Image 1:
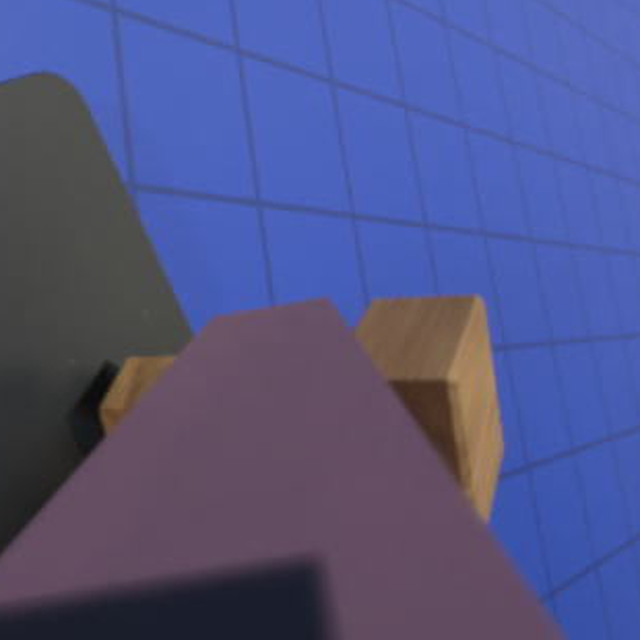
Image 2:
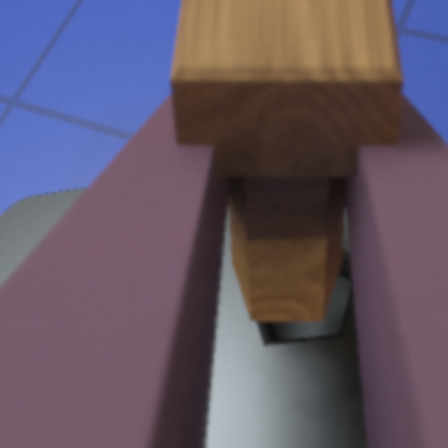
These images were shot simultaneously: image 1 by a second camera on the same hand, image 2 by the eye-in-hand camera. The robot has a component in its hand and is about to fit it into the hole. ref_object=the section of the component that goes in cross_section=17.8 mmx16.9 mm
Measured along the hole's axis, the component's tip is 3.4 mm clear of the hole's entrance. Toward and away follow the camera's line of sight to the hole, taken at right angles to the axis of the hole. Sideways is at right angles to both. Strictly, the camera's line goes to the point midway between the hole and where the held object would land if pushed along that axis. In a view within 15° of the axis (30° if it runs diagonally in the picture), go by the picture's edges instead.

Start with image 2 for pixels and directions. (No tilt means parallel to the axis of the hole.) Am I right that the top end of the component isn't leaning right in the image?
No
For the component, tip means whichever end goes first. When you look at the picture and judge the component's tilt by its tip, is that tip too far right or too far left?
The tip is too far left.
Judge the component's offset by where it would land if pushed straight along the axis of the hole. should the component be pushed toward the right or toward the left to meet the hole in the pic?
toward the right
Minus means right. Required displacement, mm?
-2 mm
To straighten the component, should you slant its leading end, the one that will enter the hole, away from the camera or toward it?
away
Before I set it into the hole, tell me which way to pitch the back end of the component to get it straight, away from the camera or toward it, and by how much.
Toward the camera by 4°
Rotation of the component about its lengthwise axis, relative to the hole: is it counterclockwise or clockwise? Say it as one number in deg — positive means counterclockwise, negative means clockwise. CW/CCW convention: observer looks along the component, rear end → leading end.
0
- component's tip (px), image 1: (126, 414)
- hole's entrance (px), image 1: (118, 423)
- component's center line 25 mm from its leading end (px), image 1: (265, 416)
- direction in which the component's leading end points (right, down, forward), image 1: [-0.92, 0.07, 0.38]
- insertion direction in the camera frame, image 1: [-0.76, 0.23, 0.60]
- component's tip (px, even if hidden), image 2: (286, 282)
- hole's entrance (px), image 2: (301, 287)
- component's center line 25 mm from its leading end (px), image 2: (286, 178)
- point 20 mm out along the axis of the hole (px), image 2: (269, 234)
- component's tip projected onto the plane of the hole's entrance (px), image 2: (292, 291)
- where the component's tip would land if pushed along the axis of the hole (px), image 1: (112, 416)
